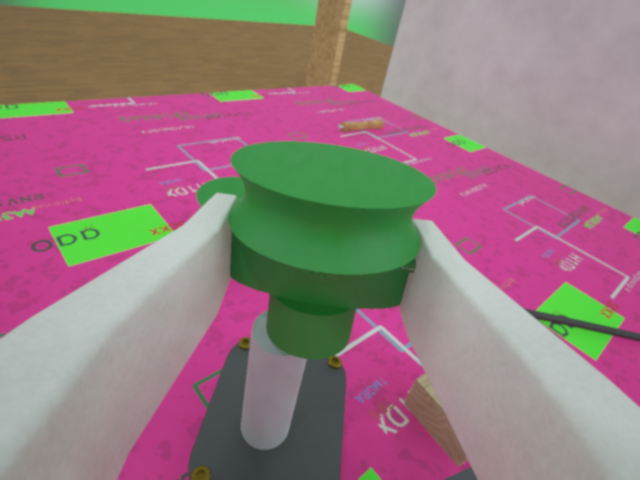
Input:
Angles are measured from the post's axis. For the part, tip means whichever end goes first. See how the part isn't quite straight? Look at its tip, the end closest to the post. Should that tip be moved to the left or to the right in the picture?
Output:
Left
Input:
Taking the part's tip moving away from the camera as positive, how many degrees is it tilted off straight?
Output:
-9°
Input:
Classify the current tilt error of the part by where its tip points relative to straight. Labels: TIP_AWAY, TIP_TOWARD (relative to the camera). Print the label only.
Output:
TIP_TOWARD
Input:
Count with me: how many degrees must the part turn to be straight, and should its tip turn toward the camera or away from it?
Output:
9 degrees, away from the camera.
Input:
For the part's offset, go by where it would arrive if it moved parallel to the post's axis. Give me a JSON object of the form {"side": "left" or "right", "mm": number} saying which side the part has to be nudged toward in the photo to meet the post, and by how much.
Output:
{"side": "left", "mm": 7}
